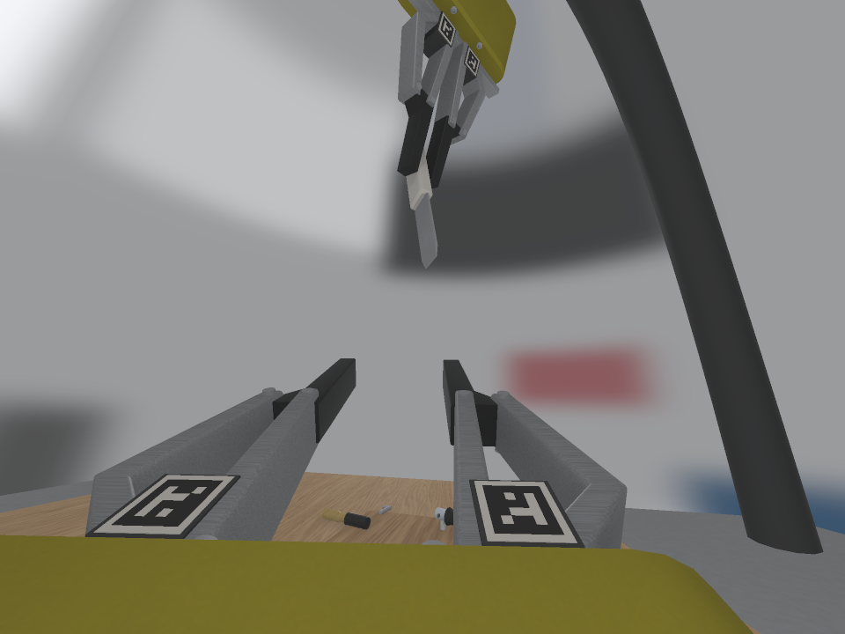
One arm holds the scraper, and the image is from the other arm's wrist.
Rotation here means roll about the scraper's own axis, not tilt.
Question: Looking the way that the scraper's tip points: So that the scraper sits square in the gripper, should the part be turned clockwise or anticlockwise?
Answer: anticlockwise
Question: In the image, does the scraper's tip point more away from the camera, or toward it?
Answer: toward
